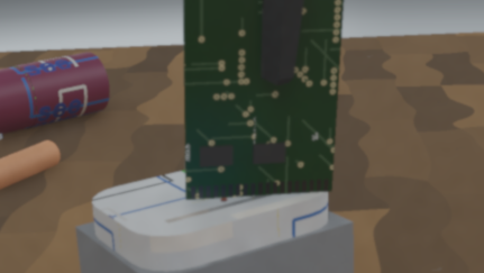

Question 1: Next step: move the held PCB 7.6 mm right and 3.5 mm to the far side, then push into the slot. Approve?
Not yet. That move goes the wrong way. Swing the held PCB's rear end 3.7° left and 6.2° to the far side, pivoting on its leading end. Turn it 23.2° counterclockwise, as seen from its rear end. Move the held PCB 7.6 mm left and 3.5 mm to the far side. Then slide it straight in.
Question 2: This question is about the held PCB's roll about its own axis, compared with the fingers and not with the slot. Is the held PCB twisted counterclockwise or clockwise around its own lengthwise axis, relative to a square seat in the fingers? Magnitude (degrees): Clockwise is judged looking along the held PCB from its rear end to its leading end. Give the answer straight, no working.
23.2° clockwise
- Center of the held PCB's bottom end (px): x=259, y=194
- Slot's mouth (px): x=231, y=204
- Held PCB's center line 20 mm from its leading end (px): x=261, y=125
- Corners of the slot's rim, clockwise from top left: x=164, y=220, x=289, y=186, x=294, y=189, x=168, y=223
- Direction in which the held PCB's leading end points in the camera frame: [-0.01, 0.91, 0.42]
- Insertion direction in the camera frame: [0.06, 0.94, 0.32]
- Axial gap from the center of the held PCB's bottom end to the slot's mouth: 3.6 mm
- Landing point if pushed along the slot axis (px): x=259, y=207
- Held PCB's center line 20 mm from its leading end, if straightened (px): x=255, y=123
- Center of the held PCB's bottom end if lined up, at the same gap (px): x=231, y=192
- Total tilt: 7.2°
